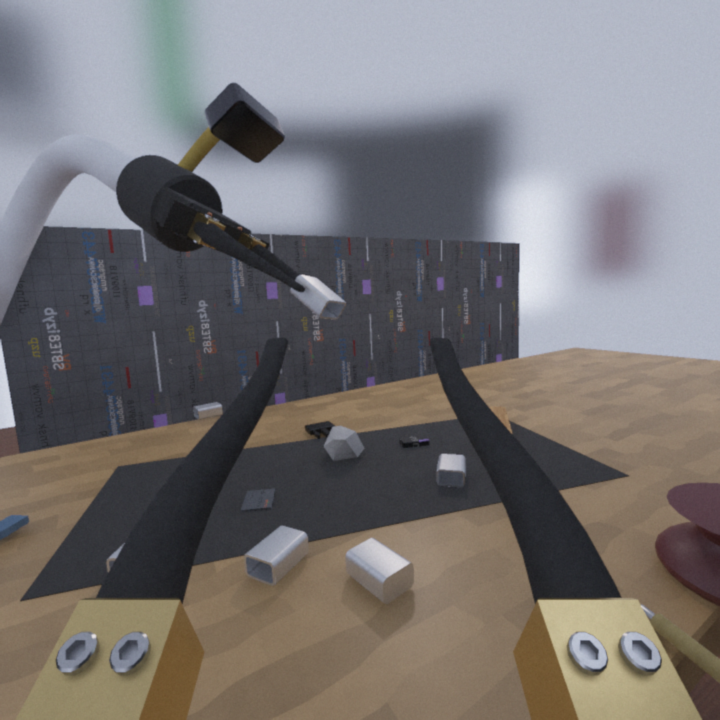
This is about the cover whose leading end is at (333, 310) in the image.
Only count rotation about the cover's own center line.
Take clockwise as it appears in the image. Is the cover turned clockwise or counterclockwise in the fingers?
Counterclockwise

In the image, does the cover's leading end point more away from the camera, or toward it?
Toward

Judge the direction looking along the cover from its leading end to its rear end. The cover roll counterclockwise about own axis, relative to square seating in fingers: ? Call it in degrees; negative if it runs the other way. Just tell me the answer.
6.7
